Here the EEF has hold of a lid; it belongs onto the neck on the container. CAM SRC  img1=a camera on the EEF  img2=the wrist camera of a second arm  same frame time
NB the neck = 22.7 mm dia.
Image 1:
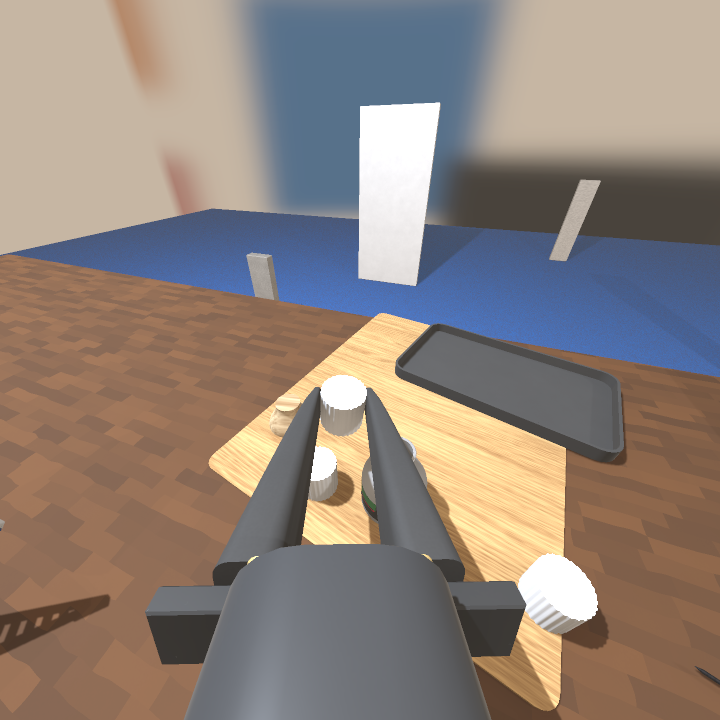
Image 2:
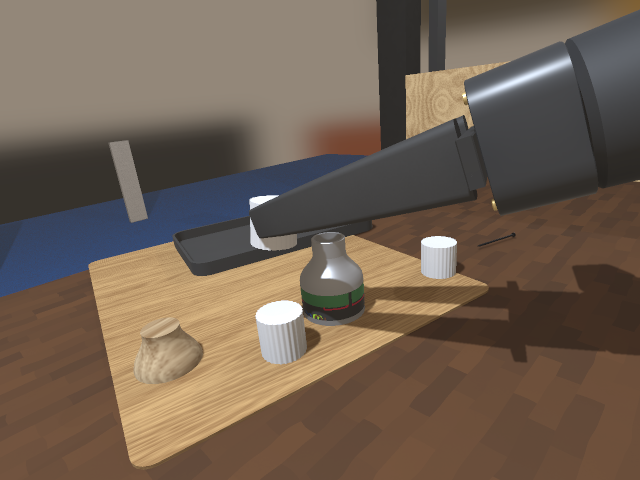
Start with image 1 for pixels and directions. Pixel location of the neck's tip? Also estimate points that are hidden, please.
(398,450)
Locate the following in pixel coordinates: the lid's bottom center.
(341,418)
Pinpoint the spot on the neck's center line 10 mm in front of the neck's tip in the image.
(399,440)
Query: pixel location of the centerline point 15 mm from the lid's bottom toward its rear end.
(342,403)
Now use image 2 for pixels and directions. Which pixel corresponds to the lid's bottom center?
(273,242)
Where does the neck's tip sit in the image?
(327,237)
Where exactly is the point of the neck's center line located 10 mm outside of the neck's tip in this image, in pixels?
(326,223)
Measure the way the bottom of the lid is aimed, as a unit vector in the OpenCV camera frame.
[-0.04, 0.95, 0.31]
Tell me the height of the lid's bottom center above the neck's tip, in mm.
7.8
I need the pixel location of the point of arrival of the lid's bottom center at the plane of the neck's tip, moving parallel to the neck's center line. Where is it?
(275,254)
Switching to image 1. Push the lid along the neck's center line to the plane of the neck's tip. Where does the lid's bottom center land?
(341,426)
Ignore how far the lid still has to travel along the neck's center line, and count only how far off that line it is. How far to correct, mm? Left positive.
-37.1 mm
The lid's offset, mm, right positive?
-37.1 mm
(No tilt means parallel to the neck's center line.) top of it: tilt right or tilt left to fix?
left
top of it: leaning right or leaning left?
right
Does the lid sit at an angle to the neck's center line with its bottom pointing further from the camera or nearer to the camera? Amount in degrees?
5° further
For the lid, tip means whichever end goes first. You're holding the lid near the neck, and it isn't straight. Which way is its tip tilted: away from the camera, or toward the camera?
away
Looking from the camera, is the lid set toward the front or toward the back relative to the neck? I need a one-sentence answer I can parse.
It is set toward the back.
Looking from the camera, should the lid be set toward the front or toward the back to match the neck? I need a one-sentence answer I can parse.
It should be set toward the front.
